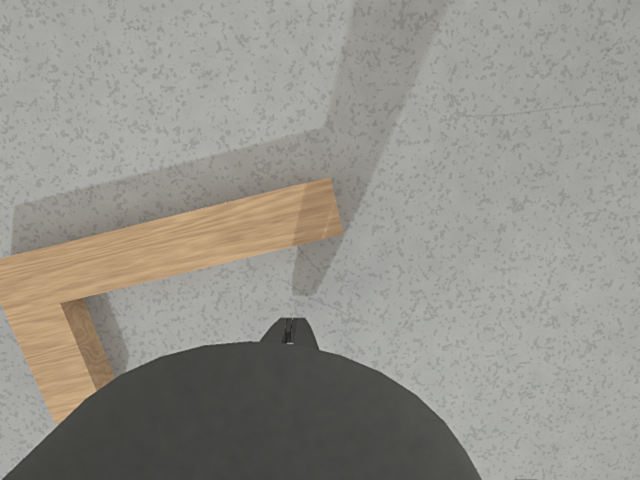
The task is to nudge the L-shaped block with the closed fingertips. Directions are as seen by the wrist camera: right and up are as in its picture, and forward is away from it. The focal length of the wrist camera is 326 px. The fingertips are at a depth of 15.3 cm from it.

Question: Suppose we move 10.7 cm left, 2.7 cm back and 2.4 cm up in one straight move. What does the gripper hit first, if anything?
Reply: Nothing

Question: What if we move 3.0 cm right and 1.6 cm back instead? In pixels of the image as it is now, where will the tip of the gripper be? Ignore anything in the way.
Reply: (361, 332)

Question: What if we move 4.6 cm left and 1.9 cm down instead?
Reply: (195, 363)

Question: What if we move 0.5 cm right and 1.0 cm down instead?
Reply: (304, 343)

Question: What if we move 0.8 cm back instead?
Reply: (291, 327)

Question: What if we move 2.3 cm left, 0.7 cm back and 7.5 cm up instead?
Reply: (240, 160)
